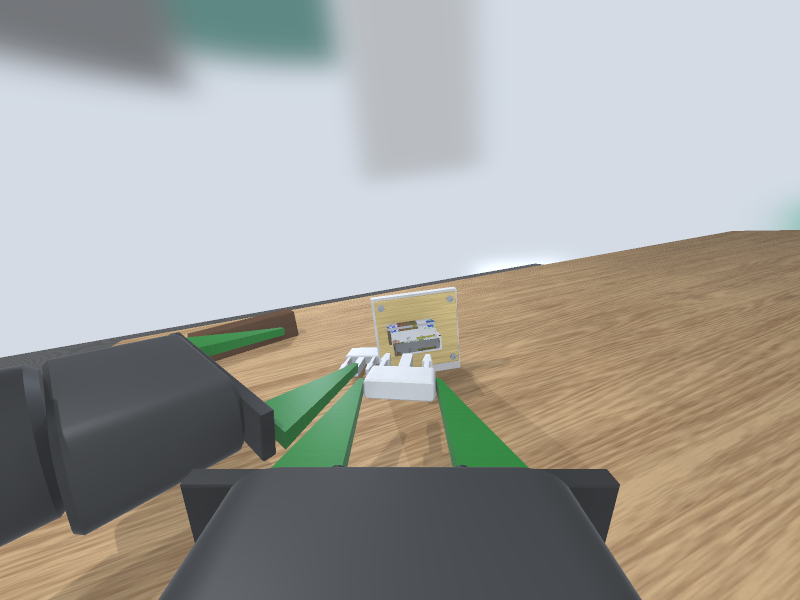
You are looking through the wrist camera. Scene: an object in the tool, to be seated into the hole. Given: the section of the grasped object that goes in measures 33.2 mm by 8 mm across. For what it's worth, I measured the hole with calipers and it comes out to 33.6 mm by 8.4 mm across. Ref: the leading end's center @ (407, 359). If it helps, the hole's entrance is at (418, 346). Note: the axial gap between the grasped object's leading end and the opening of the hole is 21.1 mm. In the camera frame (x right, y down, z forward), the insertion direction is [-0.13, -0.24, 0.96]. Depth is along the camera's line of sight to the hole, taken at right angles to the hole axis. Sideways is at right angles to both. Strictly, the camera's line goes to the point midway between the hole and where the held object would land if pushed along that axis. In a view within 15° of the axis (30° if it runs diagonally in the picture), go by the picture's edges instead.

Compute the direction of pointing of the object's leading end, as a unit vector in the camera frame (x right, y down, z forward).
[0.14, -0.15, 0.98]

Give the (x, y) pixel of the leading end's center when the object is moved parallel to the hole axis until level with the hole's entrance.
(403, 346)

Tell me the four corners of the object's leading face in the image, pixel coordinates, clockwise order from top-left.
(385, 352), (430, 354), (430, 365), (386, 364)

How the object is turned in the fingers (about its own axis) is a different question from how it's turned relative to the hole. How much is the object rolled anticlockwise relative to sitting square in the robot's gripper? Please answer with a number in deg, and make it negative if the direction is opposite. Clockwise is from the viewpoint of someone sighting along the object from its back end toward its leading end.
+1

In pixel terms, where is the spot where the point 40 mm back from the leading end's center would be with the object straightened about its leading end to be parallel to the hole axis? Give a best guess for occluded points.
(419, 393)

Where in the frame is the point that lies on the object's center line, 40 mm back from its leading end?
(399, 386)

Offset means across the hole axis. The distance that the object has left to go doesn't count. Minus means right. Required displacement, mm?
-10 mm

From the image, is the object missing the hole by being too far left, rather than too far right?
Yes

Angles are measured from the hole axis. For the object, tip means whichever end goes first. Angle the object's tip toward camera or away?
toward

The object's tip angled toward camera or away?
away

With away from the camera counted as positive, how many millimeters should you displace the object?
5 mm

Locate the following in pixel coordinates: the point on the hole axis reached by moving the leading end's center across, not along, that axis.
(424, 359)

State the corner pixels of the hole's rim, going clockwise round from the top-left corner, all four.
(395, 344), (439, 337), (440, 348), (396, 354)

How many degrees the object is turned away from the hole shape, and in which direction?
5° clockwise
